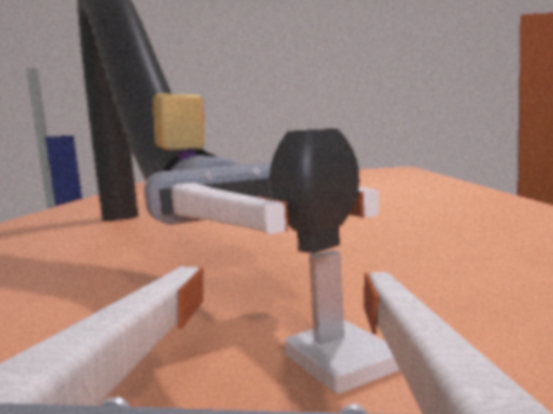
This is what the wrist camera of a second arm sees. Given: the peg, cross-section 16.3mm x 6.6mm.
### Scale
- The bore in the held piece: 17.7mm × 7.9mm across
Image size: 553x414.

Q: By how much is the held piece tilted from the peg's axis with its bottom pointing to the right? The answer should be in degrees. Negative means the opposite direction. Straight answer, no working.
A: 0

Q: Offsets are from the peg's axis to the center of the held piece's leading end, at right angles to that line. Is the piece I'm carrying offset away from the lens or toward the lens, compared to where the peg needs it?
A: It's offset toward the lens.

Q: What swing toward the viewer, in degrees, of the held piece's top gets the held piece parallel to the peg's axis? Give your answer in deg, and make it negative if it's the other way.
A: 0

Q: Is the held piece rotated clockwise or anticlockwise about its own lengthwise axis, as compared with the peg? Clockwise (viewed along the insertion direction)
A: anticlockwise

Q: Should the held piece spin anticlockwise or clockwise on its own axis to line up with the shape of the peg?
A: clockwise

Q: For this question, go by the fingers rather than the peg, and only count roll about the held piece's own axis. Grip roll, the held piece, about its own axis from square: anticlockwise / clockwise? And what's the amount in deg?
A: 16° anticlockwise
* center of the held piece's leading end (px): [319, 248]
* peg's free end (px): [324, 253]
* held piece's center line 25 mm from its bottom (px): [316, 197]
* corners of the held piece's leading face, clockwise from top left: [297, 251], [325, 243], [341, 245], [313, 254]

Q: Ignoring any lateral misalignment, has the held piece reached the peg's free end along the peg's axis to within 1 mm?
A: no
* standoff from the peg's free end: 8.2 mm
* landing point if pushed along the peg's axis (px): [320, 264]
